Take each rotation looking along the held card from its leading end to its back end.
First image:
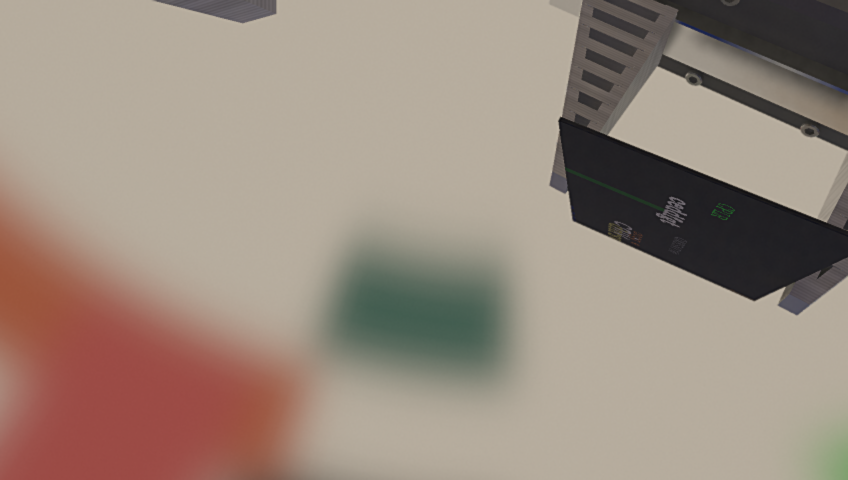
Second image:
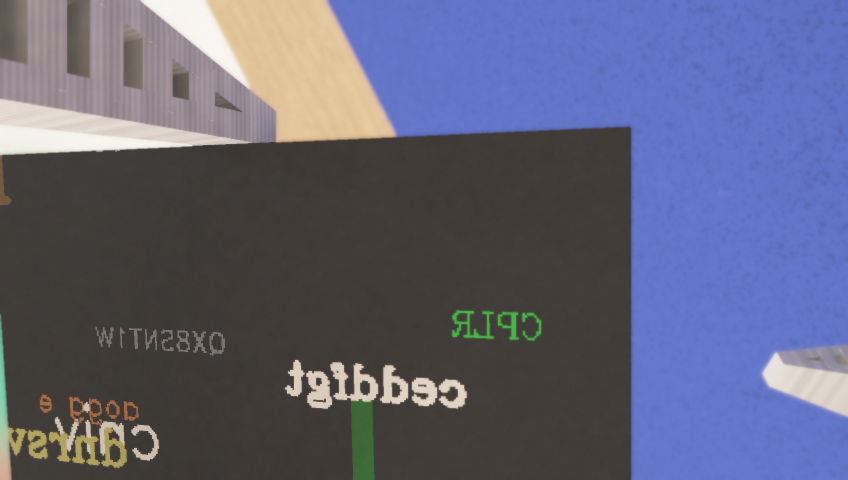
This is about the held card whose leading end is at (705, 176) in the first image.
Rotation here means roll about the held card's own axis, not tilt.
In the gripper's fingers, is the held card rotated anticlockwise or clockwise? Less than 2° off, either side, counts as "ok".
Anticlockwise
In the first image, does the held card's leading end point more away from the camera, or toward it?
Toward
